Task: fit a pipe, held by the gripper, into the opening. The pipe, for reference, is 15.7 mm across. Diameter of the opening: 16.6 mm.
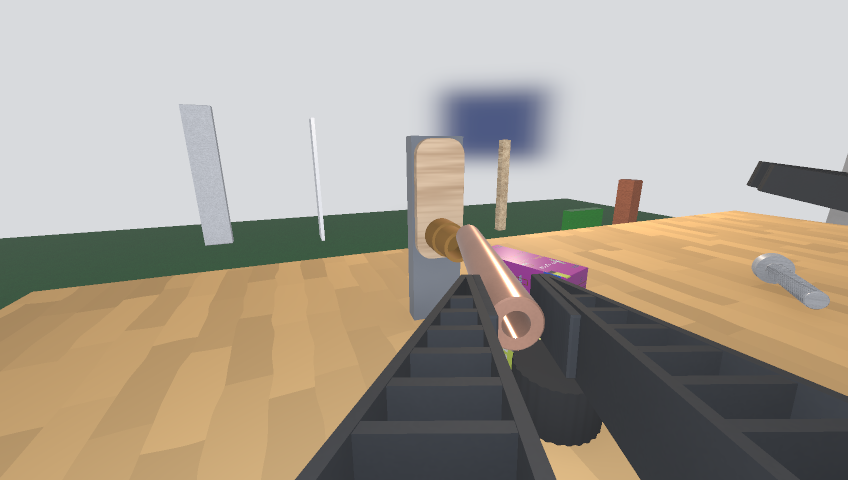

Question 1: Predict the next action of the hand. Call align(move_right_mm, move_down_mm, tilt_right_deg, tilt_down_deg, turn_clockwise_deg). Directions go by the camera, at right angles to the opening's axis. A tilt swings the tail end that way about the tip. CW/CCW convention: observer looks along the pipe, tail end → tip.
align(-4.1, 8.0, 19, 4, 0)
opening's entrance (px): [459, 247]
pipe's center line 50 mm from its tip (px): [477, 254]
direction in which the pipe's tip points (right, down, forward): [0.01, -0.20, 0.98]
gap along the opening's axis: 4.6 mm
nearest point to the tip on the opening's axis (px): [462, 249]
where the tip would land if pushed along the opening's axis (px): [465, 235]
